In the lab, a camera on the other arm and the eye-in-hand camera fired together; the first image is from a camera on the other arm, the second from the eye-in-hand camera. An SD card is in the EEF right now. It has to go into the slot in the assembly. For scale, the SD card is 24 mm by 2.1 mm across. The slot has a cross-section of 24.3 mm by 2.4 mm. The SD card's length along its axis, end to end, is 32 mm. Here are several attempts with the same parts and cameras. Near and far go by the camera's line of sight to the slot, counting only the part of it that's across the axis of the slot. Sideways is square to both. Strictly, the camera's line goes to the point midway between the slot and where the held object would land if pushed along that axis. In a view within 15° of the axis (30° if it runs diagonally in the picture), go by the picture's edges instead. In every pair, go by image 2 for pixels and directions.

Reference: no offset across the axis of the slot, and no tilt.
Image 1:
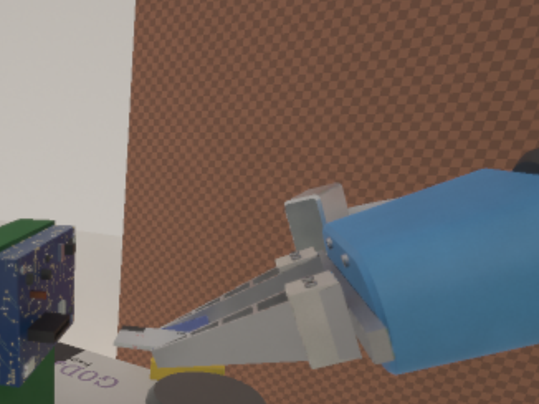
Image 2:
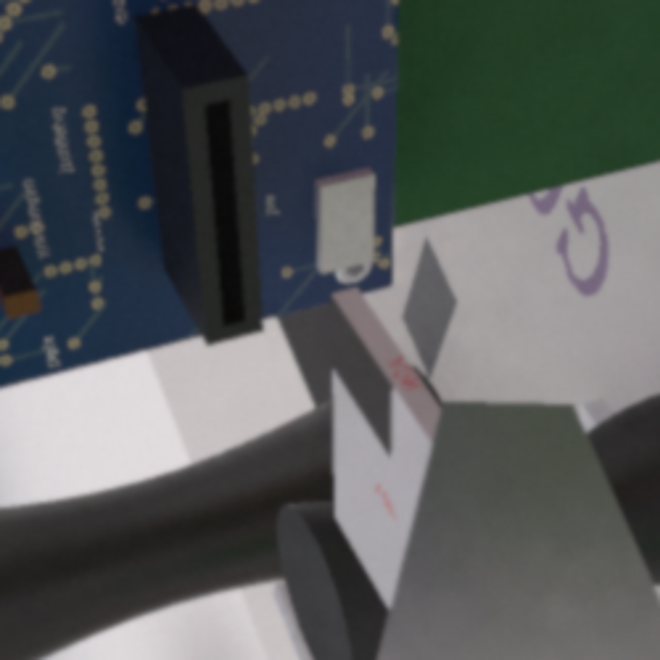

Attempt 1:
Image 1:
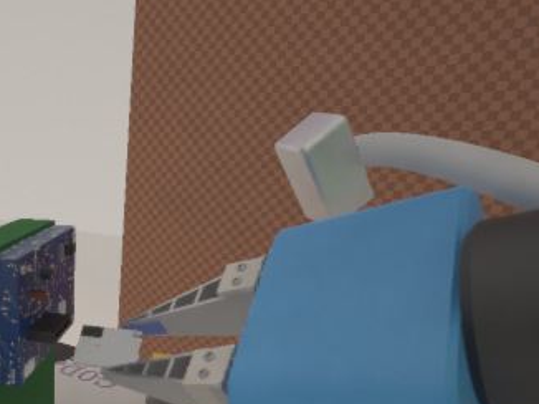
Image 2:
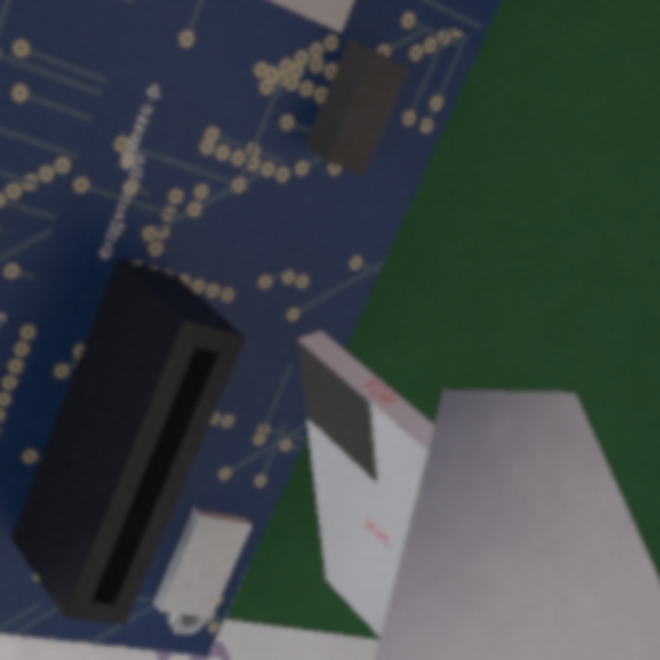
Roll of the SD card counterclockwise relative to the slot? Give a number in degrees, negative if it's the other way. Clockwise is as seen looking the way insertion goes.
33.2
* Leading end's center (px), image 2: (322,461)
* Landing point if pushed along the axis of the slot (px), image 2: (287,427)
